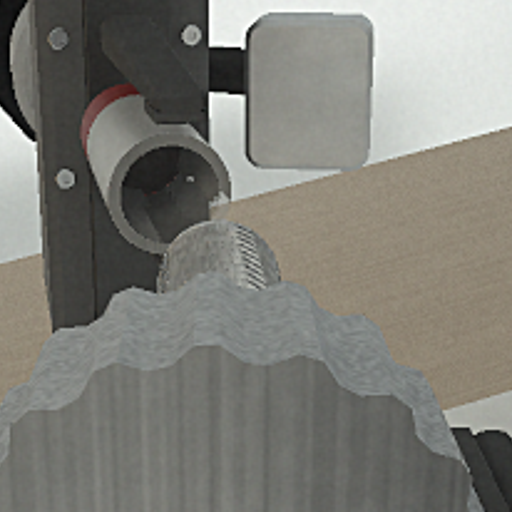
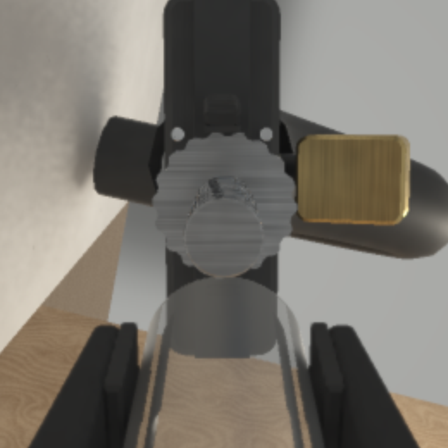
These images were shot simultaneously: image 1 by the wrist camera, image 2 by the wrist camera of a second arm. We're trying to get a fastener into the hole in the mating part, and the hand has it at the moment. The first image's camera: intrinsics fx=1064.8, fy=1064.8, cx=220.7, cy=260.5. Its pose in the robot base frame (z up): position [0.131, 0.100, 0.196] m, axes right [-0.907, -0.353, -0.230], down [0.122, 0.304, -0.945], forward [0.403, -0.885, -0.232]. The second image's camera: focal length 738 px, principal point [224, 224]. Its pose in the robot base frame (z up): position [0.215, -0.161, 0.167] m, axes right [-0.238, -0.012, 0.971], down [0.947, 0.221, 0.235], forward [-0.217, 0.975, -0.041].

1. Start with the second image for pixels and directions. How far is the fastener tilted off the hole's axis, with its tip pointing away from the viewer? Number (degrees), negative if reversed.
-12
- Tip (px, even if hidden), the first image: [218, 275]
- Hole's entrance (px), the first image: [170, 195]
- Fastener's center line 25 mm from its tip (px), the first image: [219, 348]
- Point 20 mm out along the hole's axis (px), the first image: [191, 227]
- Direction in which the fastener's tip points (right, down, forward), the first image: [0.00, -0.31, 0.95]
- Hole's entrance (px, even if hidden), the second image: [224, 348]
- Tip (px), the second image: [224, 238]
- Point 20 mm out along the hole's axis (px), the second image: [224, 286]
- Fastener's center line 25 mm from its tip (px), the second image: [224, 220]
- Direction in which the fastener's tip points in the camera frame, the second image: [0.00, 0.14, -0.99]
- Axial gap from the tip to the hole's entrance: 43 mm
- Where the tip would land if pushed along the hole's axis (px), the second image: [224, 350]
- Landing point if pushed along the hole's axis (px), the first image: [167, 195]
